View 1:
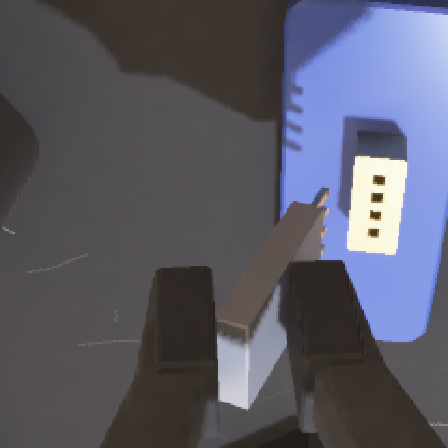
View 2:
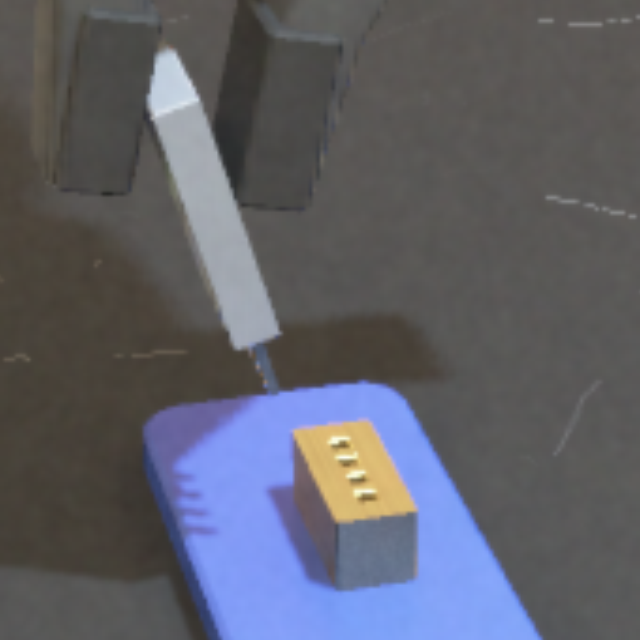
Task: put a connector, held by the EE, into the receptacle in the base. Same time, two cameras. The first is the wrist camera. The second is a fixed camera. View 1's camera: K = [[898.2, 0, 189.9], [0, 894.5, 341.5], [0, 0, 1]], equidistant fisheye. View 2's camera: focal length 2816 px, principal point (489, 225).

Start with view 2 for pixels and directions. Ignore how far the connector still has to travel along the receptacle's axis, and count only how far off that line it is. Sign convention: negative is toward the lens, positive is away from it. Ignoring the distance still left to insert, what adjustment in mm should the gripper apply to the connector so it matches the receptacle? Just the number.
-2.4
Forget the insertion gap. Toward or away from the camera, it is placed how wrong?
Too far away from the camera
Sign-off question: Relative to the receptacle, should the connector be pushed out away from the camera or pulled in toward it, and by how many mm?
In toward the camera, 2.4 mm
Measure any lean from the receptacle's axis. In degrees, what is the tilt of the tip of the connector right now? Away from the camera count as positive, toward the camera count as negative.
+4°
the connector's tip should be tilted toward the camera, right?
yes
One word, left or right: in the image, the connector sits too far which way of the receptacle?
left
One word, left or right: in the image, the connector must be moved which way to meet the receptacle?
right
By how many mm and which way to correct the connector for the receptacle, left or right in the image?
8.8 mm right
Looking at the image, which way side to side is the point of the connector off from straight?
Right
